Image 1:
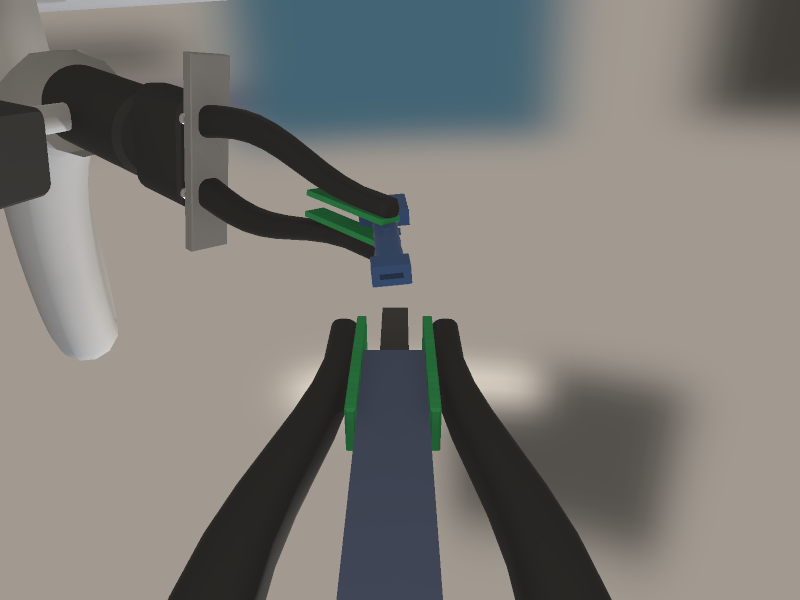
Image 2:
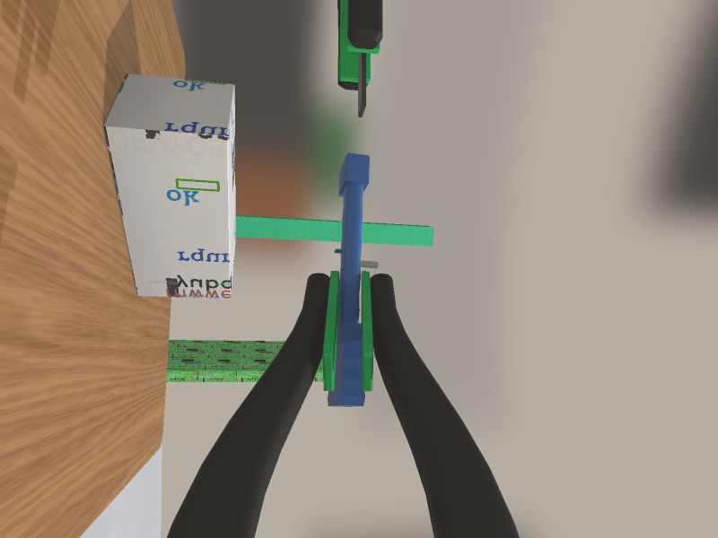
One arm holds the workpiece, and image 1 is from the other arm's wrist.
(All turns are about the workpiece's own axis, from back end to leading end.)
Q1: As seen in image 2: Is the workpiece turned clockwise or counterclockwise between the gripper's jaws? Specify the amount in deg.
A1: 13° clockwise
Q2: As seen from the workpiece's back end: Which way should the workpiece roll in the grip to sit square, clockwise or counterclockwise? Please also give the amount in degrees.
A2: 13° counterclockwise
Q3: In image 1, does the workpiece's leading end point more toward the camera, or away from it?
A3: toward
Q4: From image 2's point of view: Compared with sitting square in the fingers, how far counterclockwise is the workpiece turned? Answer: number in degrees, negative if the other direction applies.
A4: -13
